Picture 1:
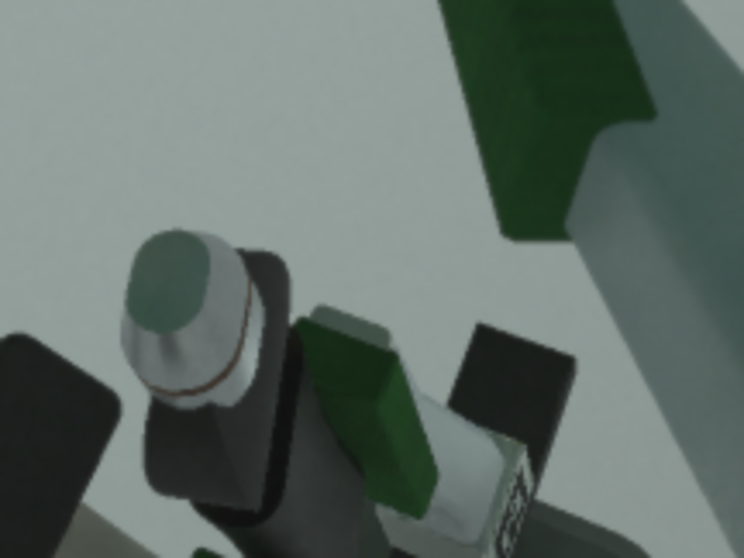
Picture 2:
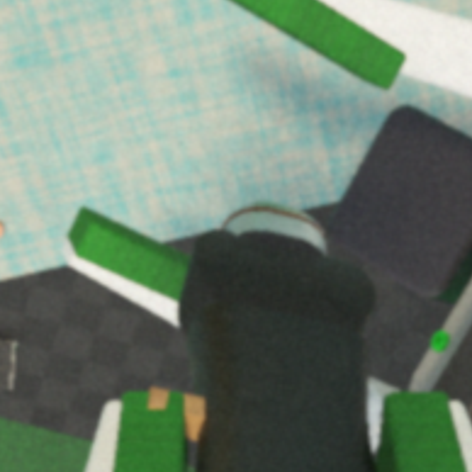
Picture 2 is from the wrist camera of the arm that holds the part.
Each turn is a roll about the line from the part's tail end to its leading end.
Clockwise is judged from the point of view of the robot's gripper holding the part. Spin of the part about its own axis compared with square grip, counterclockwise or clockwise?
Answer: Clockwise
